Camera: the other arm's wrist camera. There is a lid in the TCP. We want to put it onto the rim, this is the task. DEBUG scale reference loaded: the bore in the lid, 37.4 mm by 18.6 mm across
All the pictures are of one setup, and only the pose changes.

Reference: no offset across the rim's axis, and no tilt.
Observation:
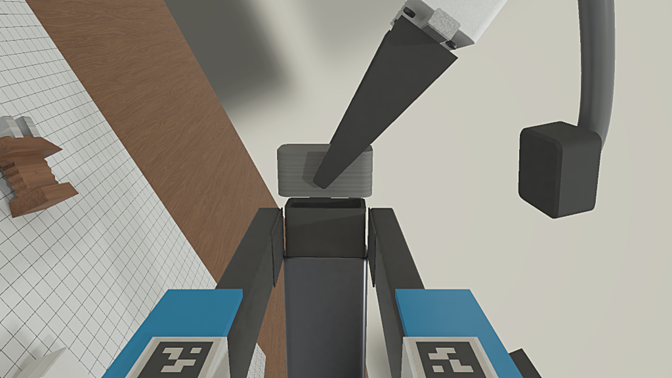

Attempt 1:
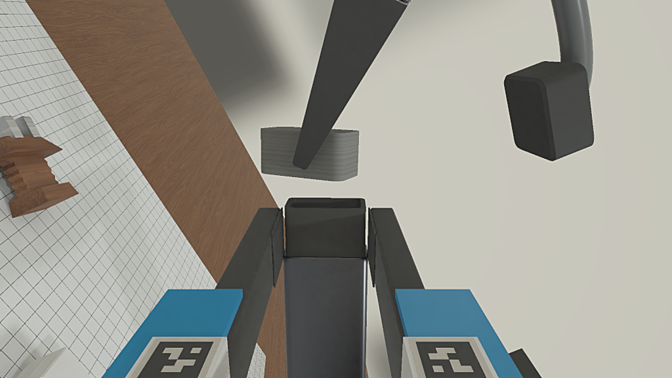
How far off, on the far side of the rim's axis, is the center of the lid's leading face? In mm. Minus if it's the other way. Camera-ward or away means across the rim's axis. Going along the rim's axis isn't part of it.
1.3
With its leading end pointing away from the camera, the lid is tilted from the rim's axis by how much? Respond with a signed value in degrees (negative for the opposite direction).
-3

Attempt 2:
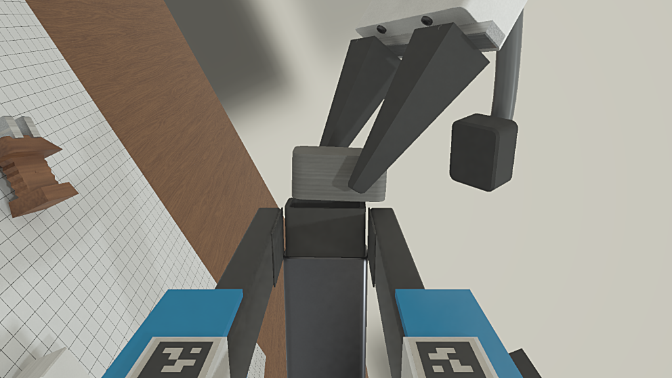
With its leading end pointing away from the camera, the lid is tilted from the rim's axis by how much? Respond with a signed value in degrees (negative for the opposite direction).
0

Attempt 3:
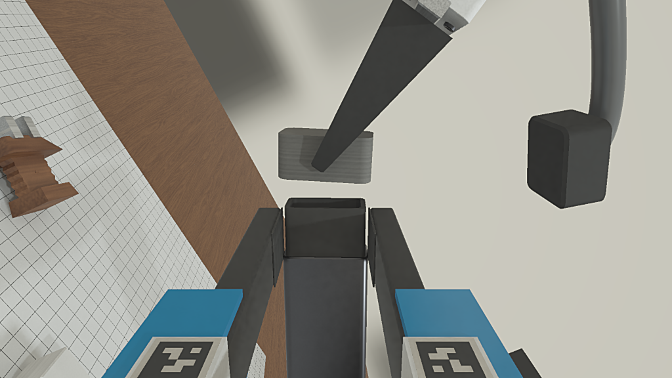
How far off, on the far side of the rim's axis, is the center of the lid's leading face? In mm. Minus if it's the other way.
3.8
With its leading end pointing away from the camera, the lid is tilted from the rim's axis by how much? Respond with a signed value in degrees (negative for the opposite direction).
1

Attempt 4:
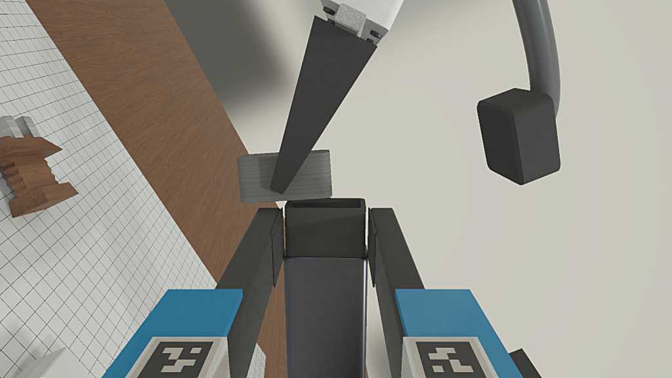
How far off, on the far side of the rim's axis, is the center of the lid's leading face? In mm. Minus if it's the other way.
4.7
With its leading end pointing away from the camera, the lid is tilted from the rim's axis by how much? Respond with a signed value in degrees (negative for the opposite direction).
-5

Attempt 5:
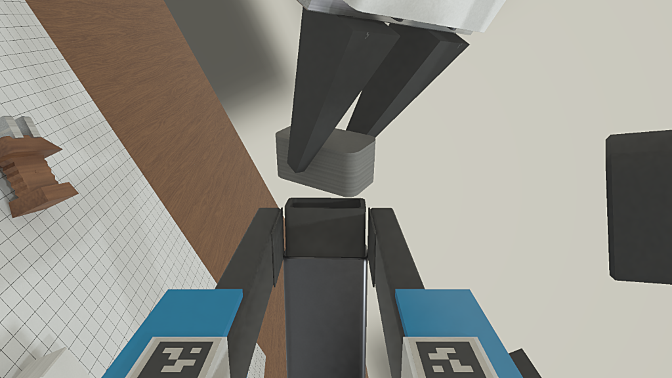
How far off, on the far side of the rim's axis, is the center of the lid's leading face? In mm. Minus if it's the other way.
0.1
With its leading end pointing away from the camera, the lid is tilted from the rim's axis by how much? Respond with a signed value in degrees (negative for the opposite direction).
13

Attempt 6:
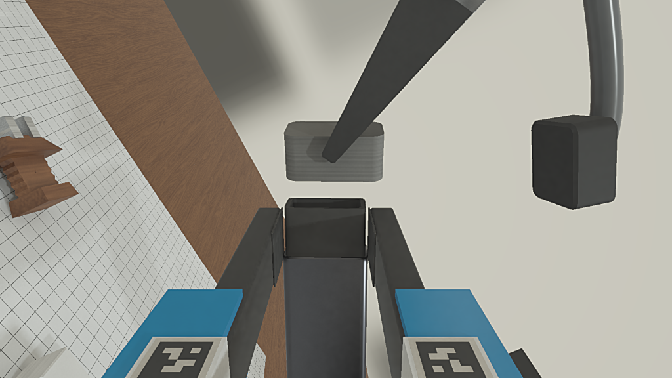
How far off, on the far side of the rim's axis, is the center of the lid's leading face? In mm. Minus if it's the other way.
-2.7
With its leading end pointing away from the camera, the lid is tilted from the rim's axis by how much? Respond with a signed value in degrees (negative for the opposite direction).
9

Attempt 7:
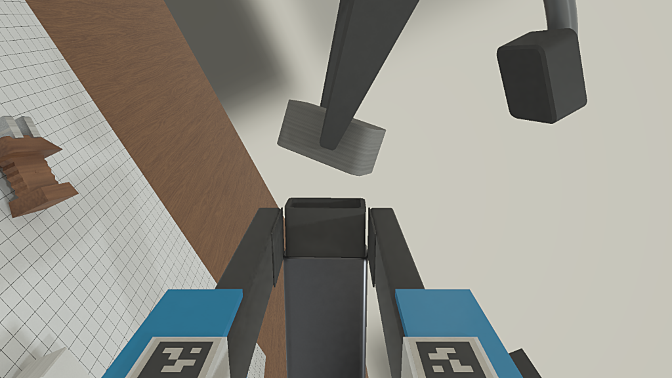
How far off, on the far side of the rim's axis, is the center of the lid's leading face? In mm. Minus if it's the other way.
-2.3
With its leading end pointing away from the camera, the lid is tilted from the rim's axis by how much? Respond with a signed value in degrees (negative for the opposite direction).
1
